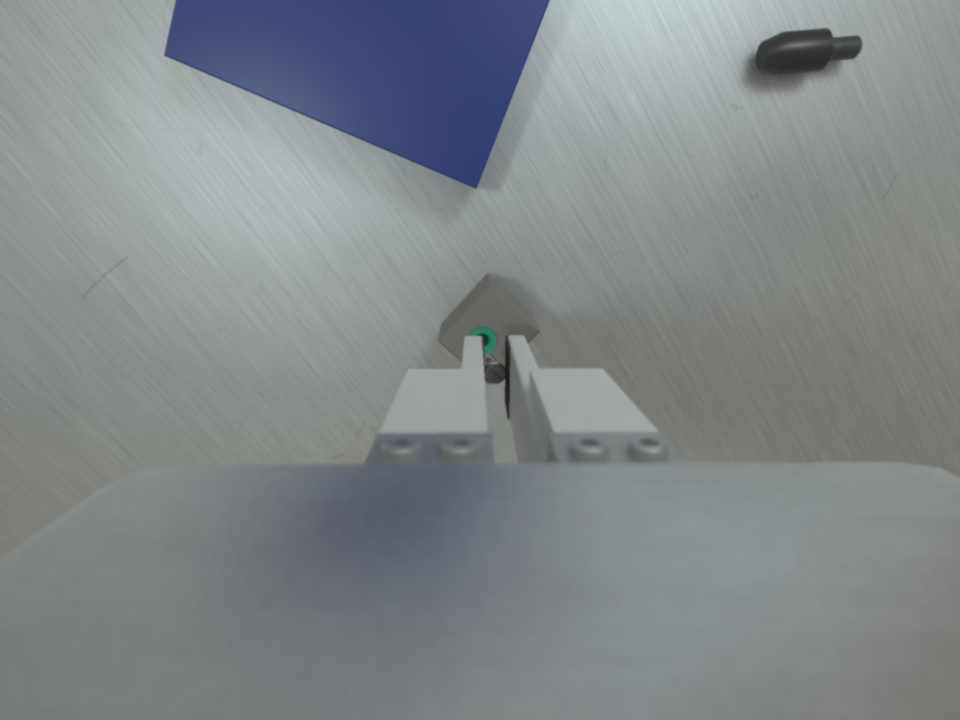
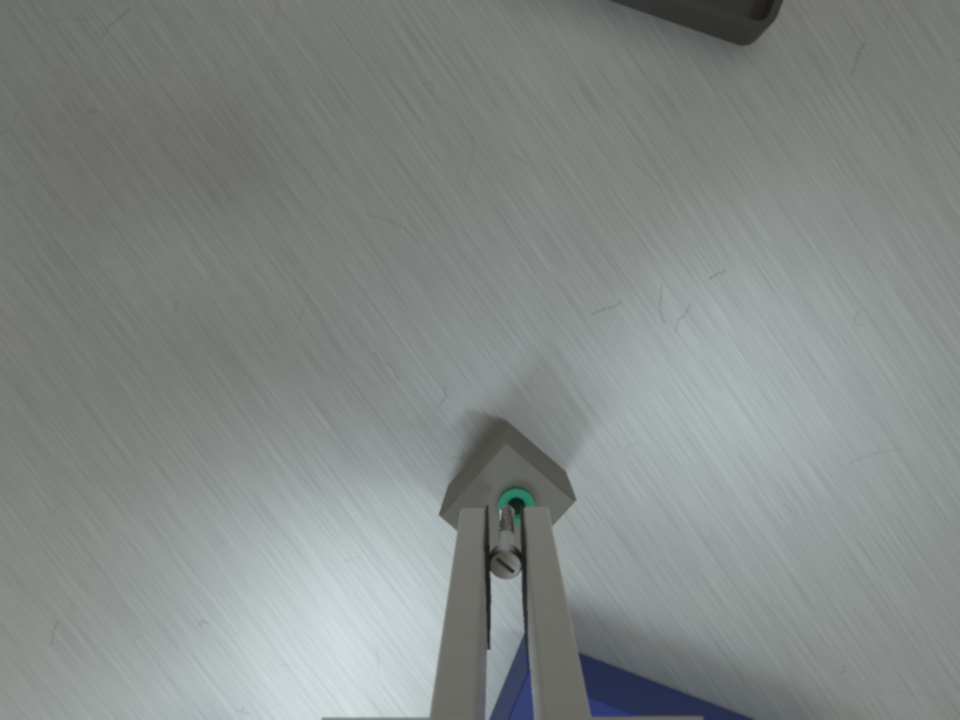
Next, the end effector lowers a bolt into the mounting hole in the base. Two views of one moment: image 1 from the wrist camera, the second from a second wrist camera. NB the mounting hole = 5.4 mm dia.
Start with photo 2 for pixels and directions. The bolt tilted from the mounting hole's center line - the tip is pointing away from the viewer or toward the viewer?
toward

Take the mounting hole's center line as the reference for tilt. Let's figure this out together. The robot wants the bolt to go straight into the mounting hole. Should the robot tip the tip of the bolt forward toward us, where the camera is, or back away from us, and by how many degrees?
Back away from us, 6 degrees.

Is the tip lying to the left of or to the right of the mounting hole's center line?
left

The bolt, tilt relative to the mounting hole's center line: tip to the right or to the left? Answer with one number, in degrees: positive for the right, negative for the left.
1

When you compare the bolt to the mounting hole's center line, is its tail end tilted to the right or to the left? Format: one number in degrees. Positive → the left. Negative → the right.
1

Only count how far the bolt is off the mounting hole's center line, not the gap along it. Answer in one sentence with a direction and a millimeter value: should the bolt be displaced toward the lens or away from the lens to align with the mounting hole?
It should be displaced 3.2 mm away from the lens.
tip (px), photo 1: [490, 358]
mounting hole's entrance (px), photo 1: [482, 341]
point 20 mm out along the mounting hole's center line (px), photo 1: [483, 356]
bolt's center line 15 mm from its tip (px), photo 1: [492, 366]
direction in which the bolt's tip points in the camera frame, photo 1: [-0.04, -0.20, 0.98]
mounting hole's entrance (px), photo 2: [516, 507]
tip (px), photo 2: [507, 511]
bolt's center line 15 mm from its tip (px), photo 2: [506, 540]
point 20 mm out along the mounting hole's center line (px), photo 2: [518, 534]
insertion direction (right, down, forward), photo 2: [0.04, -0.09, 0.99]
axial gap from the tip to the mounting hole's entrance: 12.1 mm
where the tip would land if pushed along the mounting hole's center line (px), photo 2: [507, 496]
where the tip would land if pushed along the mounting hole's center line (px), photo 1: [489, 348]

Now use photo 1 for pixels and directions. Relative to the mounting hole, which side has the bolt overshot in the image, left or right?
Right

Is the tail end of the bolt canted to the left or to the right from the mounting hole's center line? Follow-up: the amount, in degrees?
2 deg right

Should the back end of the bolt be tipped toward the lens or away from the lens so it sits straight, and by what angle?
Away from the lens, 6°

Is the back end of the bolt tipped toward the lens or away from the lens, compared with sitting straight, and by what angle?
Toward the lens, 6°
